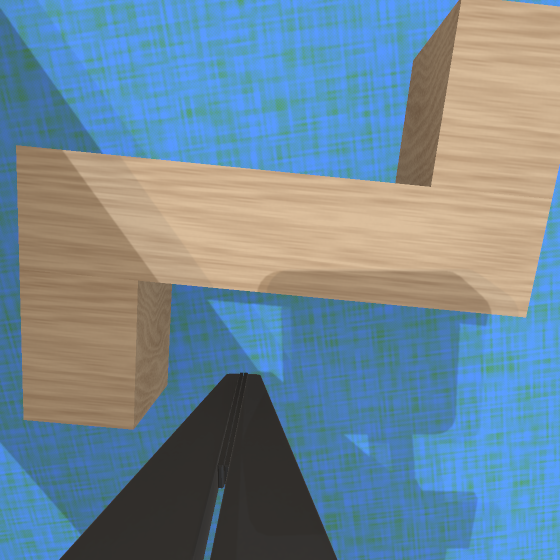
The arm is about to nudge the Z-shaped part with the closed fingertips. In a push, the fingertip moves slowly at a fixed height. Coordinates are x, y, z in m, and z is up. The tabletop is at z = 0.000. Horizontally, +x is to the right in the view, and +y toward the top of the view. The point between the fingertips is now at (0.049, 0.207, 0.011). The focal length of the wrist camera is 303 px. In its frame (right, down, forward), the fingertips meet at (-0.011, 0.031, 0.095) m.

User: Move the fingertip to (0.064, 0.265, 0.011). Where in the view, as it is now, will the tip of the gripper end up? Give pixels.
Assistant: (290, 189)

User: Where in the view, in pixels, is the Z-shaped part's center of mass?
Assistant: (281, 234)

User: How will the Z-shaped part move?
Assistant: It slides along with almost no turn.
